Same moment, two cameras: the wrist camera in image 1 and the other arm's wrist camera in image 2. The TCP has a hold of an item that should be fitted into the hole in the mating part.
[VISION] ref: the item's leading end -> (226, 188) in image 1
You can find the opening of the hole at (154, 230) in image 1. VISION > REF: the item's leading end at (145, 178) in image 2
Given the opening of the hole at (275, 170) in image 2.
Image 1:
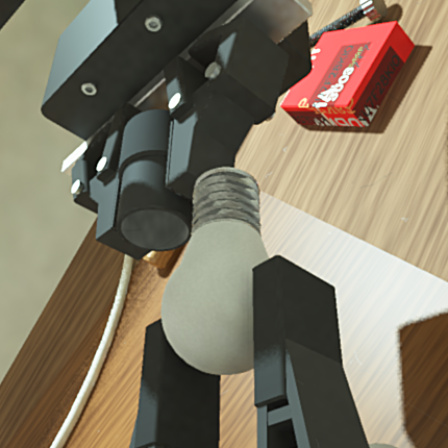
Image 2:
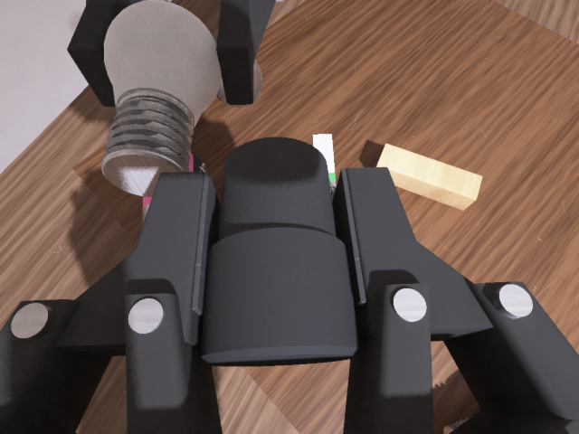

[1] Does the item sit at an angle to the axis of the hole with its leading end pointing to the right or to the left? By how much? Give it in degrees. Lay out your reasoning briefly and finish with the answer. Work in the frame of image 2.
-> Leading end at (145, 178)
30 mm back along its center line: (163, 79)
If it were straight, that would be at (164, 79)
The difference has a component of 0.9 px to the left
At about 4.29 px/mm, that's 0.9 / 4.29 = 0.2 mm
Its back end leans asin(0.2 / 30) = 0° that way
Answer: 0 deg
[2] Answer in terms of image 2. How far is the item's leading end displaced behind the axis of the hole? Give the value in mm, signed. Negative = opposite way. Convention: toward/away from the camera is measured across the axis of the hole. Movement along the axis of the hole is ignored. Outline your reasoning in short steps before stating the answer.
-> Image 2: leading end at (145, 178), hole at (275, 170)
Image 1: leading end at (226, 188), hole at (154, 230)
Let g be the gap along the axis, d the offset away from image 2's camera, and s the offset to the right in image 2
s ≈ -25.9 mm
In image 2 it looks -0.8 mm out along the axis: 0.81 g - 0.57 d - 0.14 s = -0.8
In image 1 it looks 16.8 mm across the axis (right is positive): 0.93 d - 0.36 s = 16.8
Solving: g = 0.2 mm, d = 8.0 mm
Answer: +8.0
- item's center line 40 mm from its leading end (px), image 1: (225, 329)
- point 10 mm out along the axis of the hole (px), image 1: (152, 260)
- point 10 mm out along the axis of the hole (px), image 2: (274, 133)
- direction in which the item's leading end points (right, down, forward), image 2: [0.05, 0.88, -0.46]
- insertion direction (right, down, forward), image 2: [0.04, 0.88, -0.46]
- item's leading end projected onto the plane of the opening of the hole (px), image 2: (145, 178)
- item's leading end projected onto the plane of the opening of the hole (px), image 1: (226, 187)
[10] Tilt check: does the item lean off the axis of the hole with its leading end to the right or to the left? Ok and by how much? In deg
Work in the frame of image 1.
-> 0 deg
